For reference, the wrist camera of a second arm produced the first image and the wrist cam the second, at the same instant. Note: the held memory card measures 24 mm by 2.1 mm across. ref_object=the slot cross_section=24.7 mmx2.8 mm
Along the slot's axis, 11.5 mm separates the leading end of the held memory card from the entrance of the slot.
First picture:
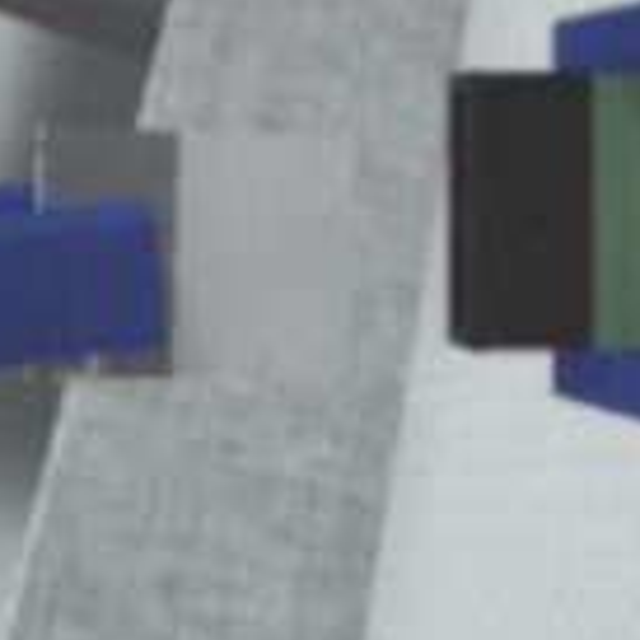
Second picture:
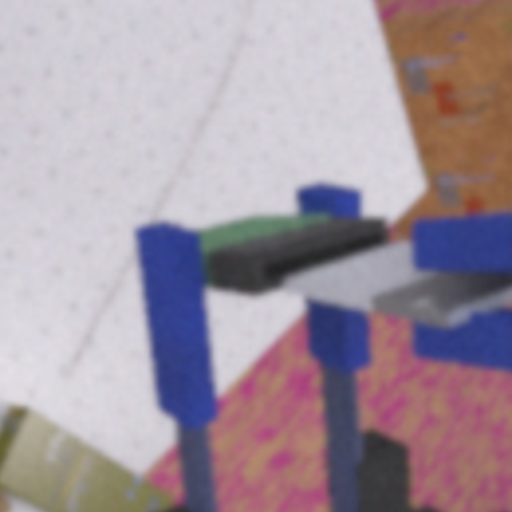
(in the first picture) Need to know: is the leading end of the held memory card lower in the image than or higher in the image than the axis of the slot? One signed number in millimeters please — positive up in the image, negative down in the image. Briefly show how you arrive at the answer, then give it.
Leading end at [351, 256], slot at [456, 210]
Gap along the axis ≈ 11.5 mm
Pushed straight in, it lands at [456, 255]
Its miss has a component of 44.5 px down in the image
Scale that way ≈ 9.57 px/mm
Offset = 44.5 / 9.57 = 4.6 mm
Answer: -4.6
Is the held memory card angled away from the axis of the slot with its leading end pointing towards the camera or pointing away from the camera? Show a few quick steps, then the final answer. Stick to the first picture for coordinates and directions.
If it were straight, the held memory card would be seen about 72° from end-on
It's seen about 68° from end-on
Its tail end leans 72 - 68 = 4° towards the camera, so its leading end points away from the camera
Answer: away
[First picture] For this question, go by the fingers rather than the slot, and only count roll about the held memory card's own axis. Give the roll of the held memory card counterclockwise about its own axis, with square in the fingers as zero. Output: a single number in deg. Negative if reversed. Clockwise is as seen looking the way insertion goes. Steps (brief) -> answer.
Across its leading end, its midline runs from [348, 374] to [354, 139]
Square in the fingers, that would run from [338, 366] to [365, 142]
So it's rolled about 14° counterclockwise
Answer: 14
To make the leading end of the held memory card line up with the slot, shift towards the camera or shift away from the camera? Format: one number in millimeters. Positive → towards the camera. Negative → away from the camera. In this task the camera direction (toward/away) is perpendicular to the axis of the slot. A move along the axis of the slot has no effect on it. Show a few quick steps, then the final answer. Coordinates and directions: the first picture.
The first picture: leading end at [351, 256], slot at [456, 210]
The second picture: leading end at [346, 265], slot at [325, 255]
Let g be the gap along the axis, d the offset away from the first picture's camera, and s the offset downward in the first picture
s ≈ 4.6 mm
In the first picture it looks 10.7 mm out along the axis: 0.92 g + 0.39 d - 0.01 s = 10.7
In the second picture it looks 1.3 mm across the axis (down is positive): -0.94 d + 0.34 s = 1.3
Solving: g = 11.6 mm, d = 0.3 mm
Answer: 0.3
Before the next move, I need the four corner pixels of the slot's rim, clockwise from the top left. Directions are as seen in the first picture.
[451, 93], [462, 91], [462, 330], [451, 326]
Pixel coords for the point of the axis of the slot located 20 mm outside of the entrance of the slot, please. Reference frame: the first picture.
[271, 211]
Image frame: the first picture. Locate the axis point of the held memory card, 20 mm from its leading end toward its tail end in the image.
[160, 253]
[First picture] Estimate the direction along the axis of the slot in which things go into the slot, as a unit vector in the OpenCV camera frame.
[0.98, 0.00, 0.22]
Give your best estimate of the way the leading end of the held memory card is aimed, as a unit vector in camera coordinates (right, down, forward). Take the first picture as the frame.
[0.96, 0.03, 0.28]
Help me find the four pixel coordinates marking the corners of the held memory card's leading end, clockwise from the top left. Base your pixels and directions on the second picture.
[284, 279], [402, 241], [404, 253], [286, 292]
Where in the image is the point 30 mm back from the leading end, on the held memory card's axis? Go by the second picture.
[501, 292]
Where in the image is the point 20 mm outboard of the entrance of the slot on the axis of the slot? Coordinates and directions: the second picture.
[407, 262]
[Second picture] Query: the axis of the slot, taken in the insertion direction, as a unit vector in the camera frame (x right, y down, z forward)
[-0.46, -0.07, 0.89]
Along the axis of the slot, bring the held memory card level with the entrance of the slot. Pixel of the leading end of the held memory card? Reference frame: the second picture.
[302, 261]
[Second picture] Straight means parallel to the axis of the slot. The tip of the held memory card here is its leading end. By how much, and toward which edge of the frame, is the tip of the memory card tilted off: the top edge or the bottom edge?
3° toward the top edge
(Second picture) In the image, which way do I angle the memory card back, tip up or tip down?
Tip down
